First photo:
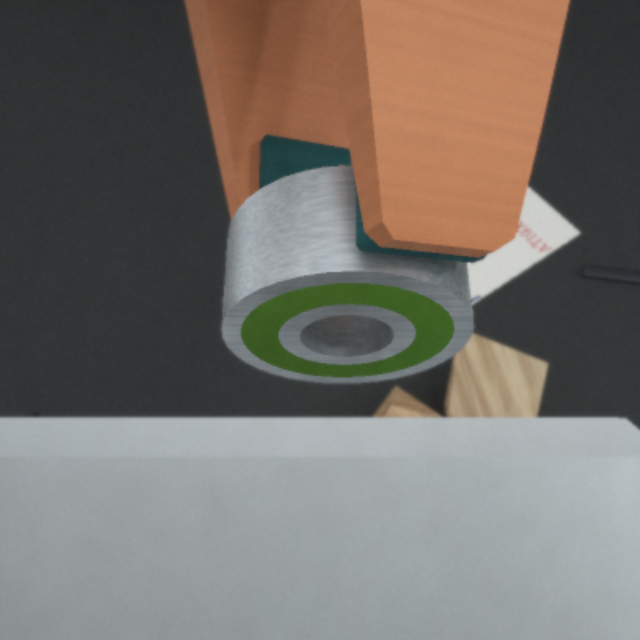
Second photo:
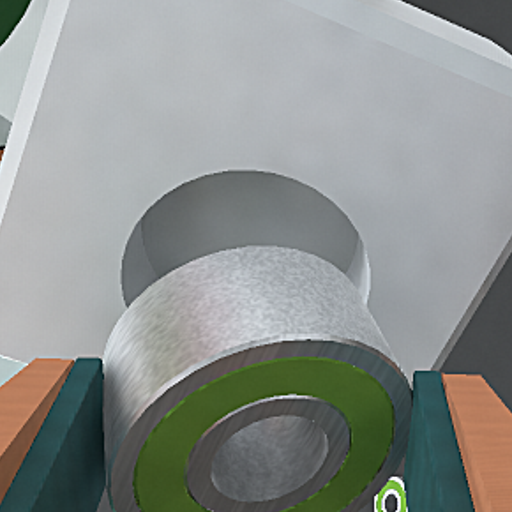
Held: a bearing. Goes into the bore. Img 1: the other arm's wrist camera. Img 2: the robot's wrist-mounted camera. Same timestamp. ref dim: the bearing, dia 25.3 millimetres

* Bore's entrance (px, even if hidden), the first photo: [327, 429]
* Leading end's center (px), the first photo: [346, 337]
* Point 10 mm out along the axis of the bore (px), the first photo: [327, 329]
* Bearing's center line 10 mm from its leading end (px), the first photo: [344, 254]
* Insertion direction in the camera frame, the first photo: [0.00, 0.99, -0.14]
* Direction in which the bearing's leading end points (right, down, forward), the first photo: [0.00, 0.91, -0.41]
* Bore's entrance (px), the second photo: [246, 284]
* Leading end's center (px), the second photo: [241, 358]
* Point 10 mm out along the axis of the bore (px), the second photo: [241, 343]
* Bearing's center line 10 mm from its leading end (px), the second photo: [266, 445]
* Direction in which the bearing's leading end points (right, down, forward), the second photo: [-0.27, -0.45, 0.85]
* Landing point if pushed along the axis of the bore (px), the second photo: [245, 301]
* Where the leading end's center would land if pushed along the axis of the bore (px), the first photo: [347, 429]

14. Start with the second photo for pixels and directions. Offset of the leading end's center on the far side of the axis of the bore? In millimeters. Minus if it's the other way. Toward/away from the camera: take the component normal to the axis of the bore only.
2

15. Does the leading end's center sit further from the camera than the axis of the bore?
Yes

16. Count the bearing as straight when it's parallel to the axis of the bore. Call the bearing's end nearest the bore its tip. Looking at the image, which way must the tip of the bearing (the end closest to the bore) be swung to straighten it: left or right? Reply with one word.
right

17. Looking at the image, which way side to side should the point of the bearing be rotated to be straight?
Right

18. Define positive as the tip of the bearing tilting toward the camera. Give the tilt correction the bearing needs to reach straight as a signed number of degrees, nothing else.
-5
